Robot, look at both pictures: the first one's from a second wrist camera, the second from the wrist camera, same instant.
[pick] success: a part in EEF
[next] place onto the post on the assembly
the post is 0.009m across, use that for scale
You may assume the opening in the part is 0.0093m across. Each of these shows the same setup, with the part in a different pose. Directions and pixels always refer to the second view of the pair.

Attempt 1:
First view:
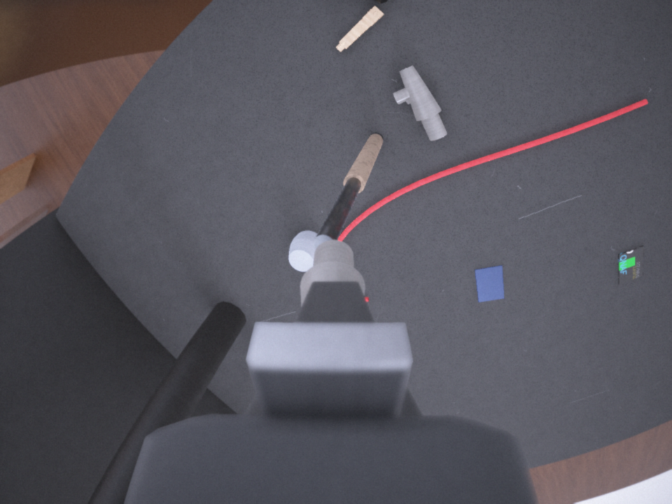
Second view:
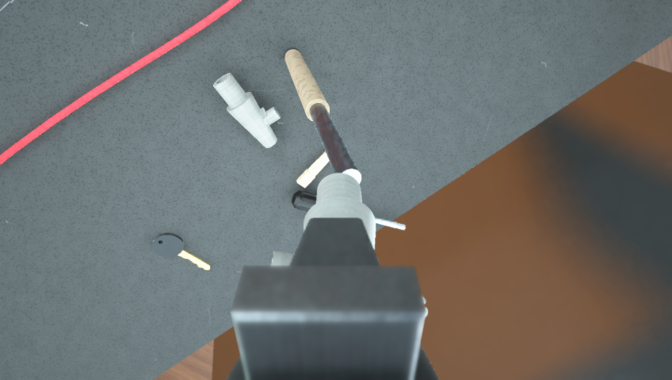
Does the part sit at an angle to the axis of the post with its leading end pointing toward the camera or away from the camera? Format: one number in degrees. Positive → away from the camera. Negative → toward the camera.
4
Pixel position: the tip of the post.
(349, 179)
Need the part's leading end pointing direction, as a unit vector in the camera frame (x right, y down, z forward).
[-0.01, -0.55, 0.84]
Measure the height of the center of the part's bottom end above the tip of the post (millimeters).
7.4 mm

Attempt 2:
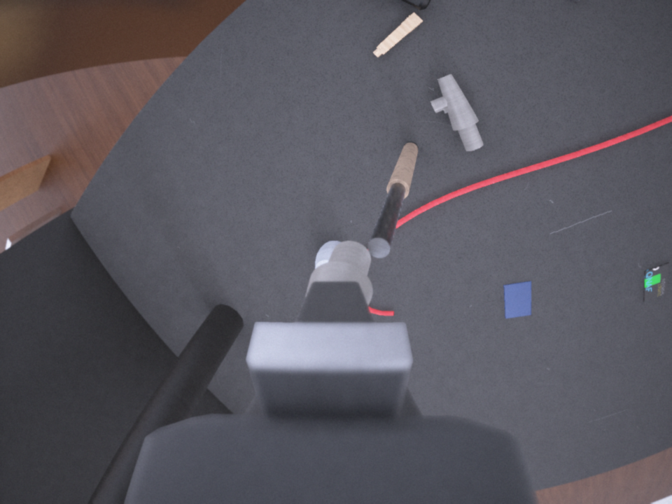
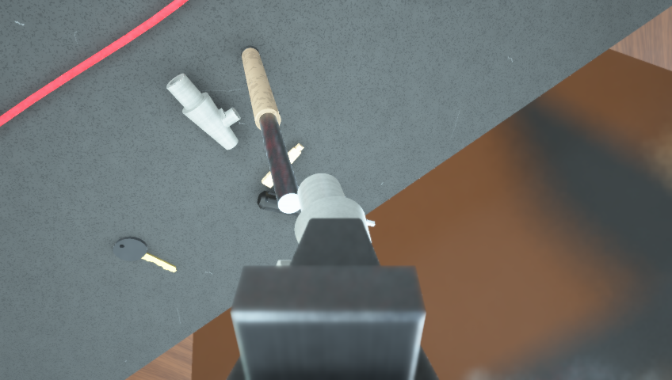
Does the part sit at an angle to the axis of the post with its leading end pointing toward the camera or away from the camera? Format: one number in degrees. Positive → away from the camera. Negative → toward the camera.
3
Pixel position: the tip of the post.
(290, 203)
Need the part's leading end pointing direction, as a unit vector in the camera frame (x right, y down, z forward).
[-0.22, -0.54, 0.82]
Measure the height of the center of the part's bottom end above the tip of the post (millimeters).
1.9 mm

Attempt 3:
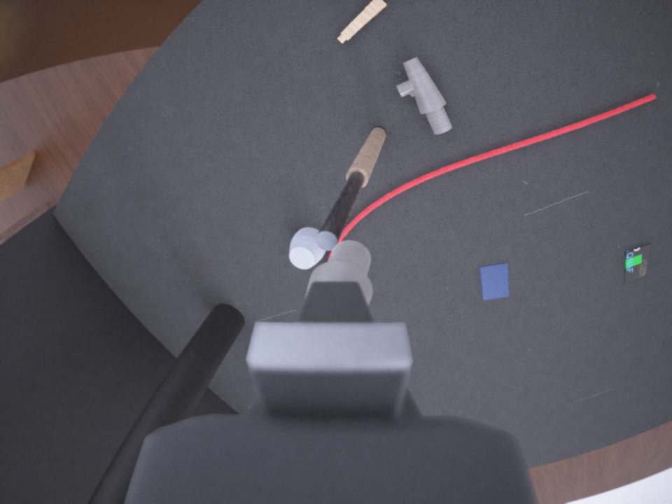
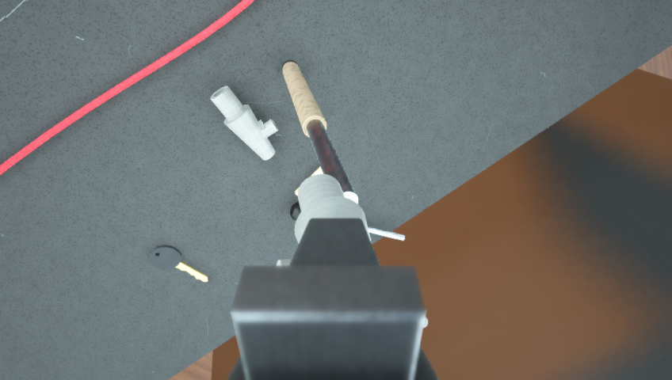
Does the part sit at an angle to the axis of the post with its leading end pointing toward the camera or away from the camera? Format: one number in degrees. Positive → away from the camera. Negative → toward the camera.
0
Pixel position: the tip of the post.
(346, 201)
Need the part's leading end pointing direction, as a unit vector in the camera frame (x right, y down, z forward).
[-0.22, -0.53, 0.82]
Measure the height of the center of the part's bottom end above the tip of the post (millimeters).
0.2 mm

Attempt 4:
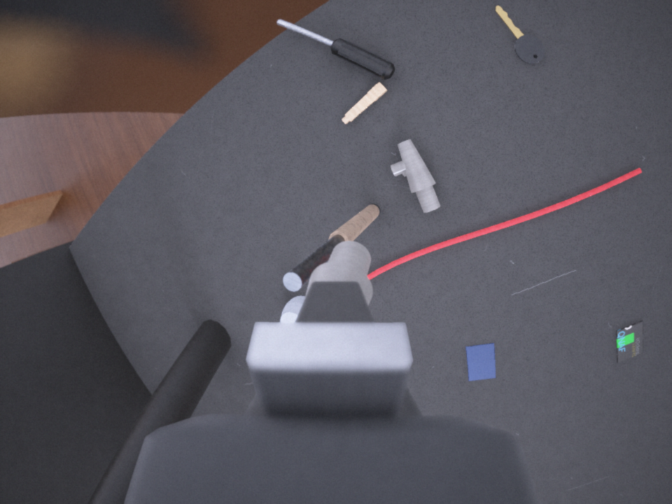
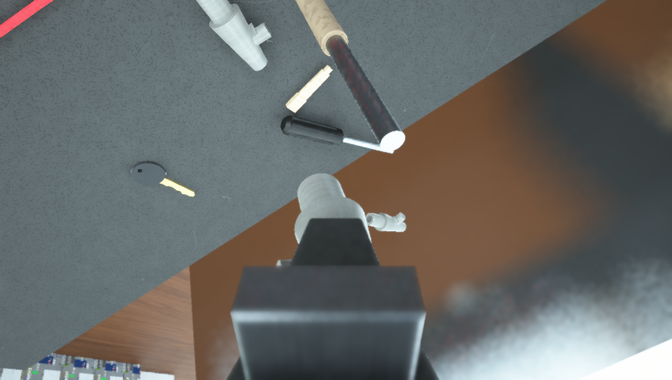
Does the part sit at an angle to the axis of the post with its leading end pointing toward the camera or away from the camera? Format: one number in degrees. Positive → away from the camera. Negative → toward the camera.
16
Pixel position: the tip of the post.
(392, 141)
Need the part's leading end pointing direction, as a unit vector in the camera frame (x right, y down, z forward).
[-0.22, -0.54, 0.82]
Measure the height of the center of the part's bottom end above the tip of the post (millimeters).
2.2 mm

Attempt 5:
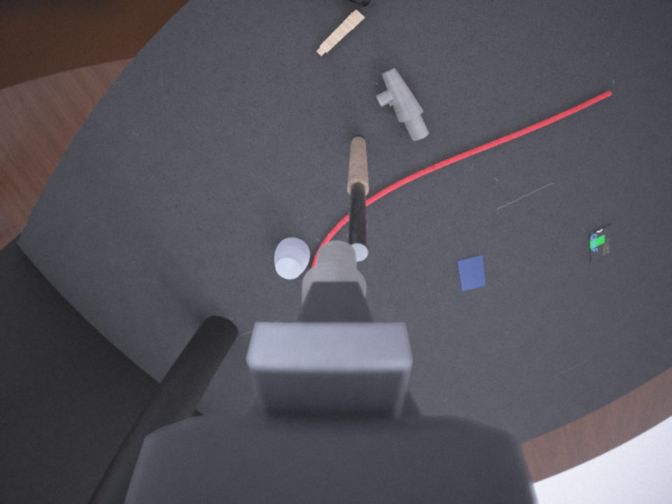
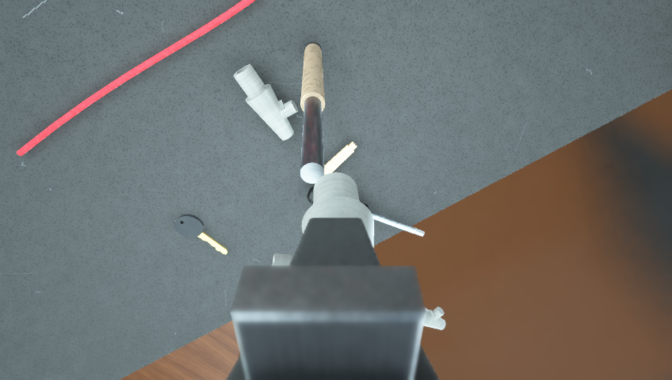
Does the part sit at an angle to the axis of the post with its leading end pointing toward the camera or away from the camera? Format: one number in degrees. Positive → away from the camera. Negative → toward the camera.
0
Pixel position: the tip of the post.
(312, 173)
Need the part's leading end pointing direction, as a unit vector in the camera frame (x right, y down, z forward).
[-0.05, -0.55, 0.83]
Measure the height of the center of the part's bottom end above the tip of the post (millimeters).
7.8 mm

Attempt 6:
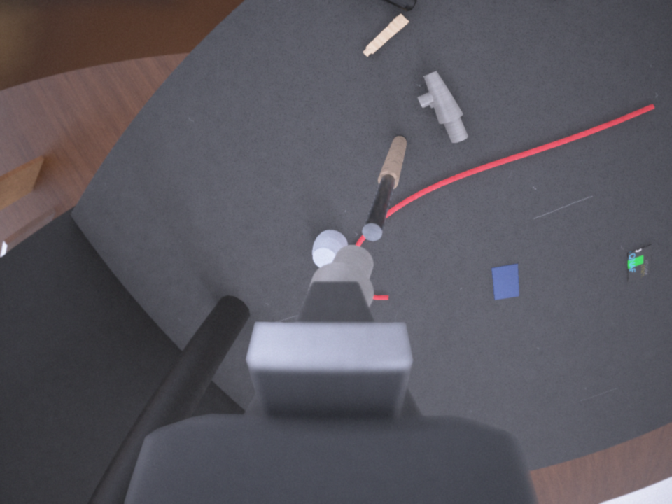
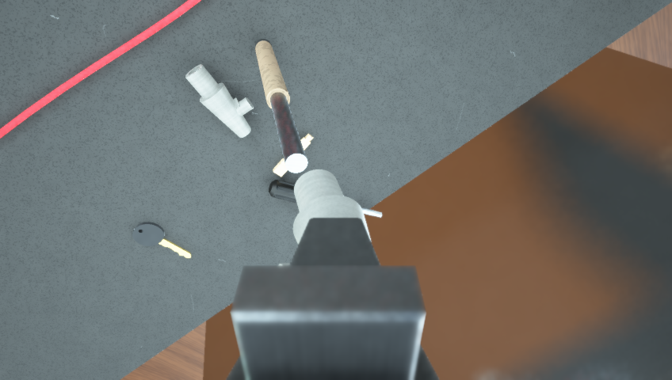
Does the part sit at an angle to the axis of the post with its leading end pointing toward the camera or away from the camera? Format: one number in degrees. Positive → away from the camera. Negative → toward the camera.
-3
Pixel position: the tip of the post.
(296, 163)
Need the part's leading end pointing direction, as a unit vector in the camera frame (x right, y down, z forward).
[-0.25, -0.58, 0.77]
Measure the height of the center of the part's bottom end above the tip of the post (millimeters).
21.9 mm
